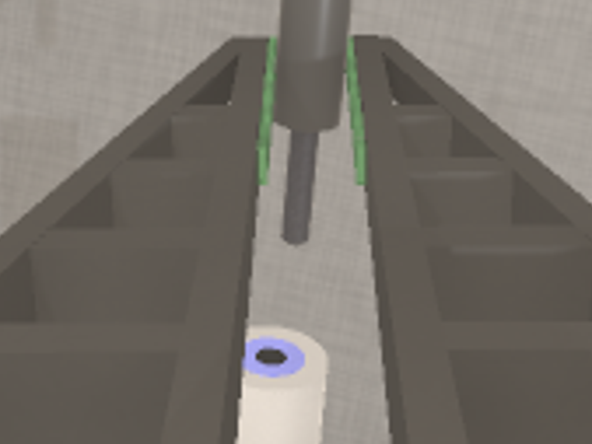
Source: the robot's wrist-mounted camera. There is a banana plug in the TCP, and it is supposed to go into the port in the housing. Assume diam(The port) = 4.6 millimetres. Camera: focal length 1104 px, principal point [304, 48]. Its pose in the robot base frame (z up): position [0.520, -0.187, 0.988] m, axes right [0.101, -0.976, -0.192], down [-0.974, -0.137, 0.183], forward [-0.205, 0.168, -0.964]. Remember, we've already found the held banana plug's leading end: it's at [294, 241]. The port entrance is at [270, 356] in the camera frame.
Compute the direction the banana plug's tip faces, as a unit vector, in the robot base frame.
[-1.00, 0.00, -0.09]

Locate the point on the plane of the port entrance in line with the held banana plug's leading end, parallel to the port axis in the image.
[284, 357]

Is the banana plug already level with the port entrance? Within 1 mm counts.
no

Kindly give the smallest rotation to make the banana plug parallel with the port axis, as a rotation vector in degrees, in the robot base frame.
[0, 0, 0]

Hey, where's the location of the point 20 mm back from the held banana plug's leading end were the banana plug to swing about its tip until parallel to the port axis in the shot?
[307, 105]

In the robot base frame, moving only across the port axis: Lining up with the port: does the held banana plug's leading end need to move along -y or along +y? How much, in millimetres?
2 mm +y

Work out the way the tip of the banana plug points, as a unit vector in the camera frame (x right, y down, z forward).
[-0.08, 0.95, 0.29]

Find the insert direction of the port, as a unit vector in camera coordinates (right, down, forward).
[-0.08, 0.95, 0.29]

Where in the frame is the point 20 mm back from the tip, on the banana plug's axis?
[307, 105]

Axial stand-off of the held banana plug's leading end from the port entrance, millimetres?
18 mm

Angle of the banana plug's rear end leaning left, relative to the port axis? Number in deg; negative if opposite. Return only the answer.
0
